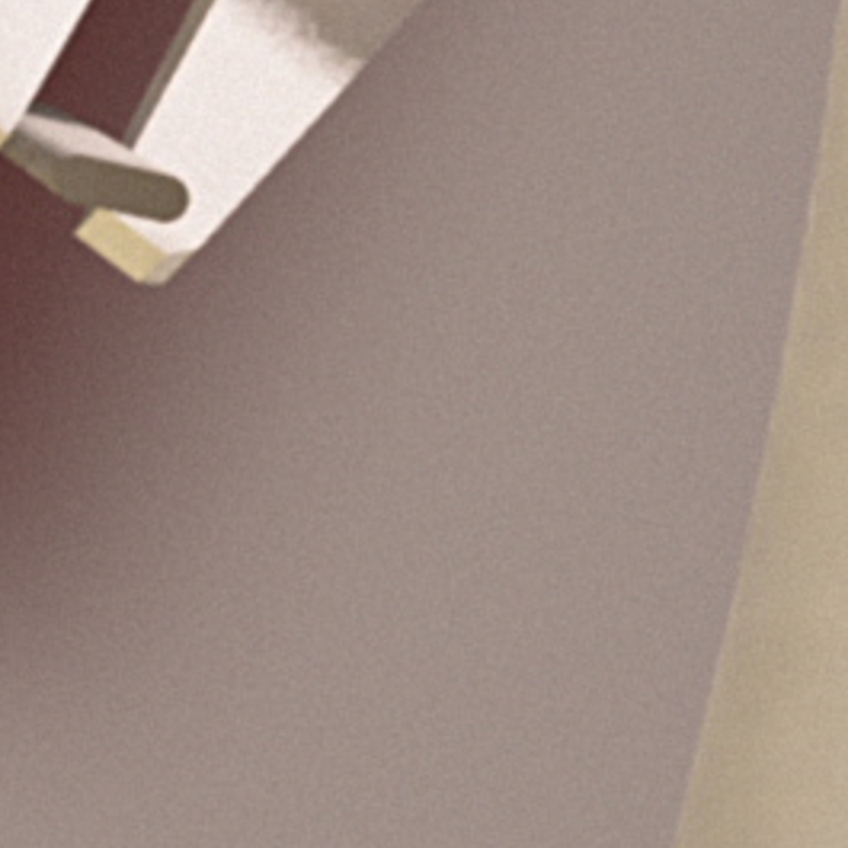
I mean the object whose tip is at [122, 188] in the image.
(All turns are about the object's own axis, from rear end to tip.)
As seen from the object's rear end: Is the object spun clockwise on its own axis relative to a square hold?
Yes
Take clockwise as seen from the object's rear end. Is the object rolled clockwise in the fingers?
Yes
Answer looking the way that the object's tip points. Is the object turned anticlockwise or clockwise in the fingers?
Clockwise
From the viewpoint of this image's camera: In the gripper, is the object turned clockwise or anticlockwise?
Anticlockwise
